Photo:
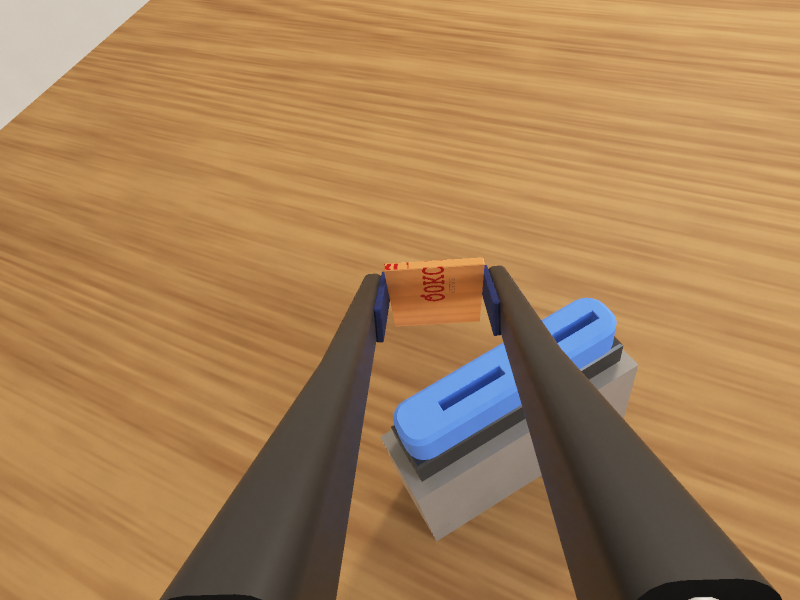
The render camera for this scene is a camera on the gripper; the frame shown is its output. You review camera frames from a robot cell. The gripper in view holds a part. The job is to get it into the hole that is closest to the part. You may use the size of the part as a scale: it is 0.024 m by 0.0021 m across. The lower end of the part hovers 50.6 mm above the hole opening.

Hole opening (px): [471, 387]
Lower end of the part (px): [437, 321]
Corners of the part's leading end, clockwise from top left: [395, 320], [479, 315], [479, 321], [395, 326]
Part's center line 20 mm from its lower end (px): [435, 287]
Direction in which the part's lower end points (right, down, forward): [0.09, 0.45, 0.89]
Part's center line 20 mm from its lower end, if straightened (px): [427, 278]
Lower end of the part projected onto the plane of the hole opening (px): [455, 400]
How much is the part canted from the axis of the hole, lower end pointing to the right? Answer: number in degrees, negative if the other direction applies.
-4.3
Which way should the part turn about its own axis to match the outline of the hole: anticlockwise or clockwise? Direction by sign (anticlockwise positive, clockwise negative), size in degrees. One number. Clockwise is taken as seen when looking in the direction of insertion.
28.4
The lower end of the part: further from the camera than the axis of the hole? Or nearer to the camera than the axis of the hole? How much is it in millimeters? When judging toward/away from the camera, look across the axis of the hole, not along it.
Nearer, 4 mm
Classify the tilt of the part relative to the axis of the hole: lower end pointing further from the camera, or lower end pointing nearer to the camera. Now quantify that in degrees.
Further, 9.5°
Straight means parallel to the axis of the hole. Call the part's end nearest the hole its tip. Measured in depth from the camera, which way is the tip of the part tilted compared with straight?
Away from the camera
